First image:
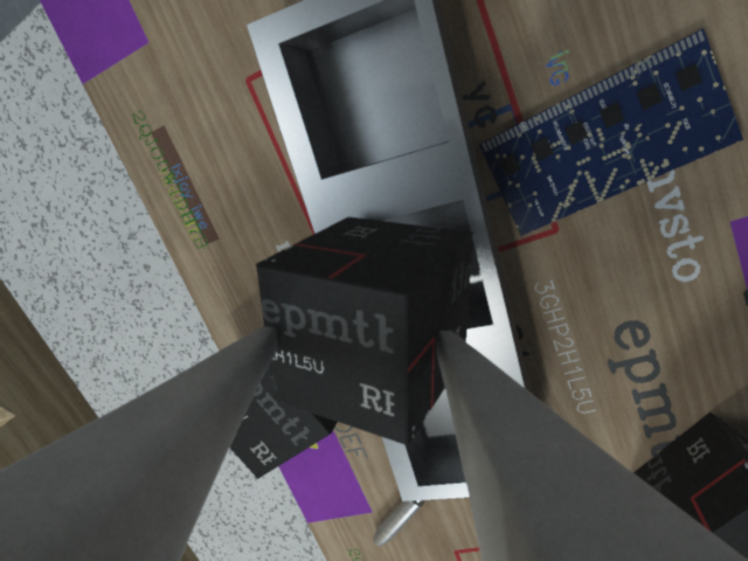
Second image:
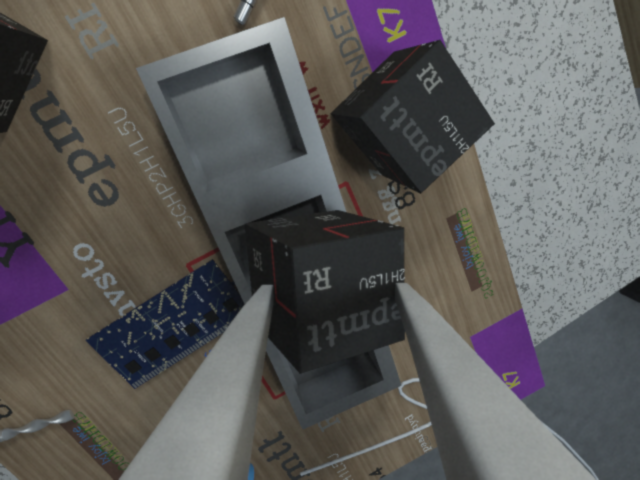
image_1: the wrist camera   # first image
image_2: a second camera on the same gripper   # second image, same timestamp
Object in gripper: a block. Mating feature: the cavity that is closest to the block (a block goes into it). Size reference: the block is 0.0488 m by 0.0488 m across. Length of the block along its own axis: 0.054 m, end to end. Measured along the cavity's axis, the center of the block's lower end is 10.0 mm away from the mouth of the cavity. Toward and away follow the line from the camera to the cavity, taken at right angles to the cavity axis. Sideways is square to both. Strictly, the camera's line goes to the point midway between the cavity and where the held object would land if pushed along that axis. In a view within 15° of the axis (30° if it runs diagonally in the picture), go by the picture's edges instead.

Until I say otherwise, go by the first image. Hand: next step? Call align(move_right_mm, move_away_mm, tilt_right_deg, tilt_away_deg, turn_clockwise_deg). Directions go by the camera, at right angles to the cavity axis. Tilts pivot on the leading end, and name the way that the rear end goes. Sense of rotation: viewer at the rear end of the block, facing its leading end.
align(1.3, -0.4, 11, -11, -17)

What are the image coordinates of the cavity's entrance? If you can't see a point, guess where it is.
(415, 278)

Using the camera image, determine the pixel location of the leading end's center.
(407, 285)

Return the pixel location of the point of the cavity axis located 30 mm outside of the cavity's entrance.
(401, 305)

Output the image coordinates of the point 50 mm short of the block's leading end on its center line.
(337, 348)

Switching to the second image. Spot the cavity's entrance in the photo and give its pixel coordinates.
(290, 257)

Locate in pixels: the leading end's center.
(296, 264)

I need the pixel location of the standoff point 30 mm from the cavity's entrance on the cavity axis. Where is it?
(301, 280)

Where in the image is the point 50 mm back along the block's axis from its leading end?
(348, 295)

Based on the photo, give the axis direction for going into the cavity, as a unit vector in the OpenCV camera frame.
[-0.22, -0.32, 0.92]

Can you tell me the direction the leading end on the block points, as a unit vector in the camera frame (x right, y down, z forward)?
[-0.45, -0.19, 0.87]

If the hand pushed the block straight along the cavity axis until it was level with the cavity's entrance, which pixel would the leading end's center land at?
(293, 257)

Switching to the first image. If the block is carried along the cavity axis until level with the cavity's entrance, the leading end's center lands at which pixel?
(411, 277)

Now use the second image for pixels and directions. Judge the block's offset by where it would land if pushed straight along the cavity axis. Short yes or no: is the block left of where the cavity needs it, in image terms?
No

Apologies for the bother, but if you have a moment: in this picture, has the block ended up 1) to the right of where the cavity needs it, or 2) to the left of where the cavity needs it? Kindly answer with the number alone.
1
